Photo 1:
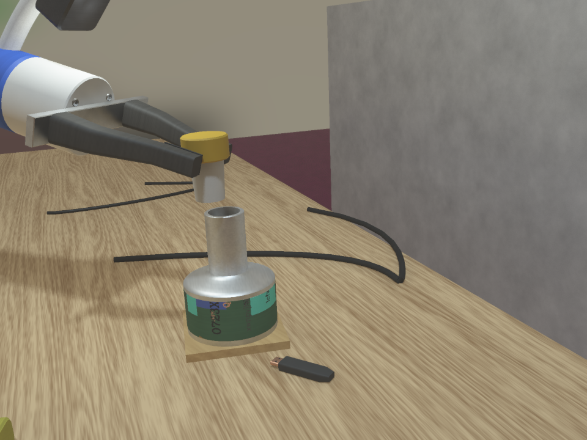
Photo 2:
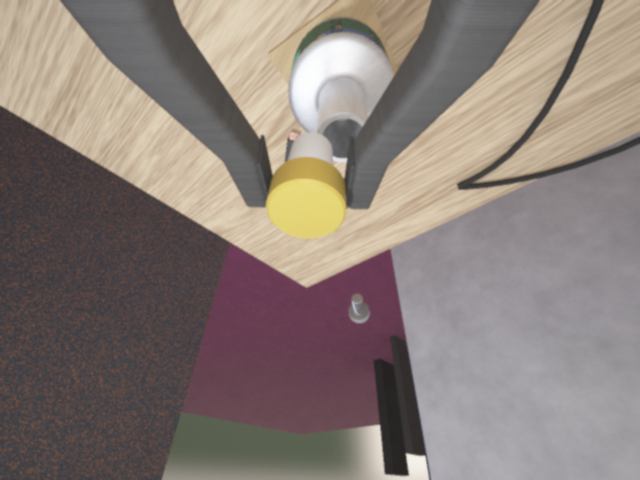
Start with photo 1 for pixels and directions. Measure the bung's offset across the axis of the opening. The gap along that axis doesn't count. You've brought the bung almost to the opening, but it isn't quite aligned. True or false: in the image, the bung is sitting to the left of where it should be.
True
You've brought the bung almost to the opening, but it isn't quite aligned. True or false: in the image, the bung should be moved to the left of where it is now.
False
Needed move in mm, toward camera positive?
-12.9 mm
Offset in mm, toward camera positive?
12.9 mm
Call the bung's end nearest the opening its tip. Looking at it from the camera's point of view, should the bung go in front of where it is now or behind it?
behind
